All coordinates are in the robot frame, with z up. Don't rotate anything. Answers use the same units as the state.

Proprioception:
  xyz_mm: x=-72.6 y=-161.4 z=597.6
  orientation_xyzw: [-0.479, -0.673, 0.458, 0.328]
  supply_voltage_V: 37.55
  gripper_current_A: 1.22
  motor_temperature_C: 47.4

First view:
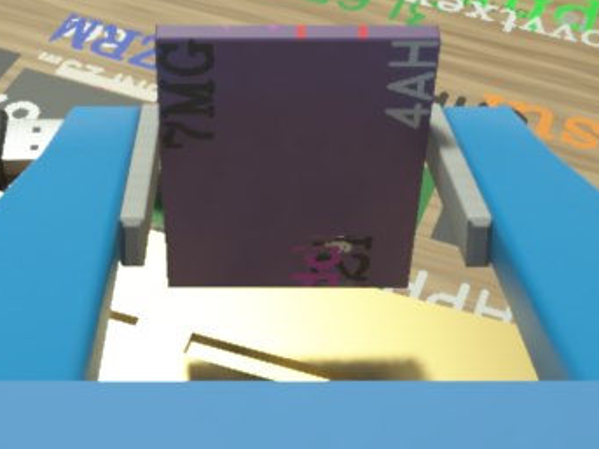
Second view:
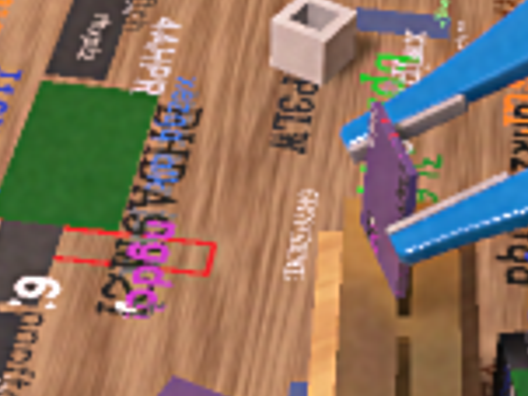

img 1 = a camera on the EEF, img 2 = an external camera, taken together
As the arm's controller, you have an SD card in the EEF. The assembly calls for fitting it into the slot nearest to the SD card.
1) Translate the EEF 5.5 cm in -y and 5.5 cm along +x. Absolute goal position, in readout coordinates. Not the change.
x=-17.6 y=-216.4 z=597.6

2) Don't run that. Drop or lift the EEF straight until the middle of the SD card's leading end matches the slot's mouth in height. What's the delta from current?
x=0.0 y=0.0 z=-7.1
